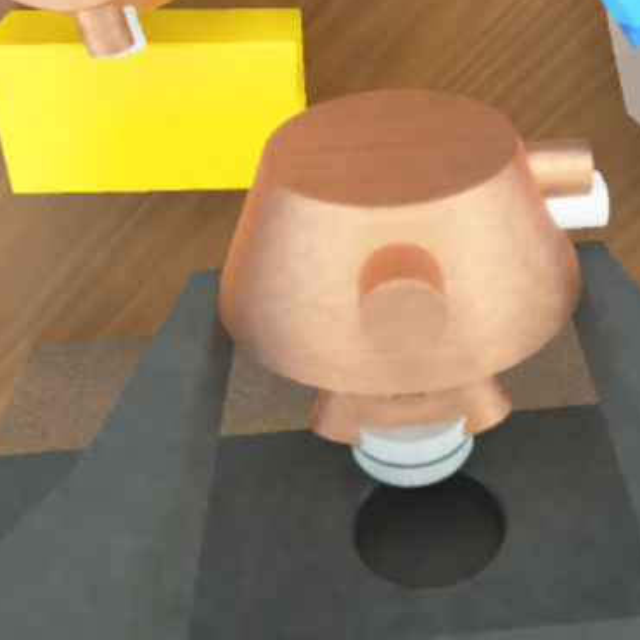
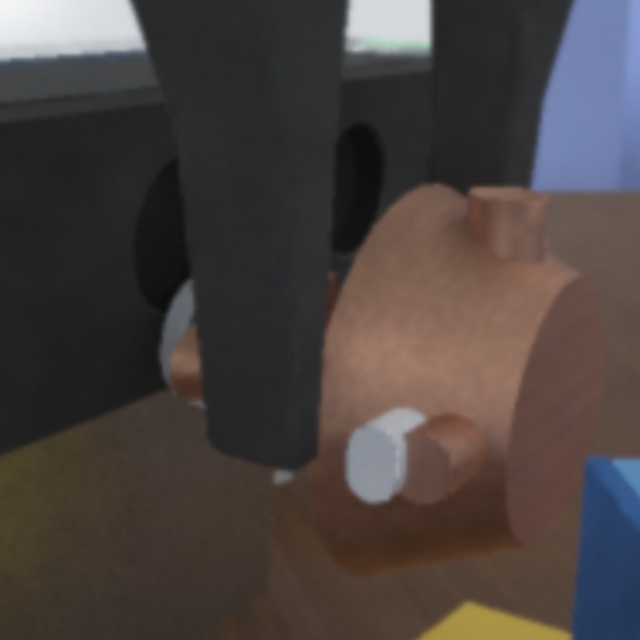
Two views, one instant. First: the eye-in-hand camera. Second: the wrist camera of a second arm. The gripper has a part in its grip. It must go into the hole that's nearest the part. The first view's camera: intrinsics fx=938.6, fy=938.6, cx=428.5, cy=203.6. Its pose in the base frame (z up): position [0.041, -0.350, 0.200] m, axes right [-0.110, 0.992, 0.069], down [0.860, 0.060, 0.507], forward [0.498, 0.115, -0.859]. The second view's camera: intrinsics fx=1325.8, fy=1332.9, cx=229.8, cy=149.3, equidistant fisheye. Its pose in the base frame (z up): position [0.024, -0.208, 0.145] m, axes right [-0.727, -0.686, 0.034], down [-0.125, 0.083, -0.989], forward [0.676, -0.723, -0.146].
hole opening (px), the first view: (428, 520)
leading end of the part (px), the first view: (412, 441)
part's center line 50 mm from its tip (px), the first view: (391, 155)
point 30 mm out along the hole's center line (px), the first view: (416, 357)
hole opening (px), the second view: (185, 236)
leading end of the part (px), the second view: (200, 336)
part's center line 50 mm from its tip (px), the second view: (544, 410)
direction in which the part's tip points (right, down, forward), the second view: [-0.82, -0.11, 0.56]
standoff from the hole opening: 1.9 mm
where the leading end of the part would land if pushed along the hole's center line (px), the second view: (189, 333)
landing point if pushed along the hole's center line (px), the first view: (413, 450)
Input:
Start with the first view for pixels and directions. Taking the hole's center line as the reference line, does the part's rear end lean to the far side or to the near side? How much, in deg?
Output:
0 deg
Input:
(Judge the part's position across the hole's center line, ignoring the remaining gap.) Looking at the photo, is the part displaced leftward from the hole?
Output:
Yes
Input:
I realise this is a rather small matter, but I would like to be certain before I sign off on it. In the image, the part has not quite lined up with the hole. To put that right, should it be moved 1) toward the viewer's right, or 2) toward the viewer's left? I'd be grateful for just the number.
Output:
1
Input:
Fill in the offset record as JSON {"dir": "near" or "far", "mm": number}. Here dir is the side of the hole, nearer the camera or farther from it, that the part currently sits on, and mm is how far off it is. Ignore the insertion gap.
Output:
{"dir": "far", "mm": 13.9}
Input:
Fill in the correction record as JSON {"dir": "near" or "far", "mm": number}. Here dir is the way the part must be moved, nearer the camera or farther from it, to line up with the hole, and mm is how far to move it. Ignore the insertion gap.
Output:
{"dir": "near", "mm": 13.9}
